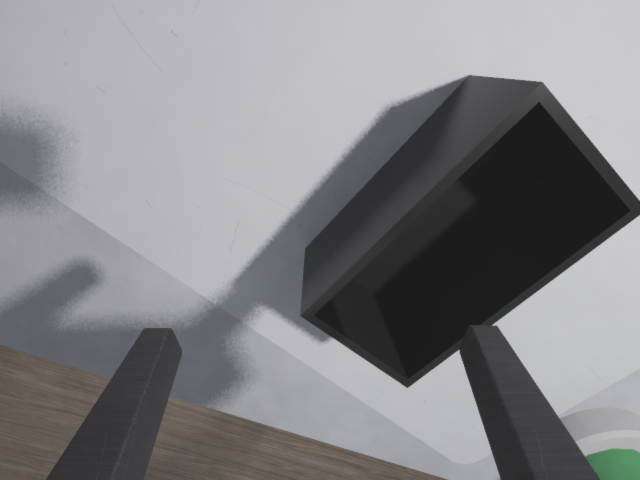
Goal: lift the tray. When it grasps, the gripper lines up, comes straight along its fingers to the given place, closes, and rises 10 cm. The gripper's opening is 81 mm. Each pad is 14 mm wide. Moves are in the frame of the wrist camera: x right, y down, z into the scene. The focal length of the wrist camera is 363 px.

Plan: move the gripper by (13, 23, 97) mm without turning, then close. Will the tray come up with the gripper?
No

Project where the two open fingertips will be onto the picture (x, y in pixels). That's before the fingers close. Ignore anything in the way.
(270, 332) and (417, 331)

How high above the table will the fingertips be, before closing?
22 mm

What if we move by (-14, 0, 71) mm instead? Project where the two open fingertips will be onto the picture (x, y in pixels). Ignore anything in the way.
(206, 298) and (376, 297)

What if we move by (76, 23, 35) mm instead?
(415, 374) and (628, 373)

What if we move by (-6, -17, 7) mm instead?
(167, 276) and (436, 274)

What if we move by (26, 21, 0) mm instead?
(267, 412) and (554, 409)

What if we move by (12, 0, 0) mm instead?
(220, 339) and (507, 337)
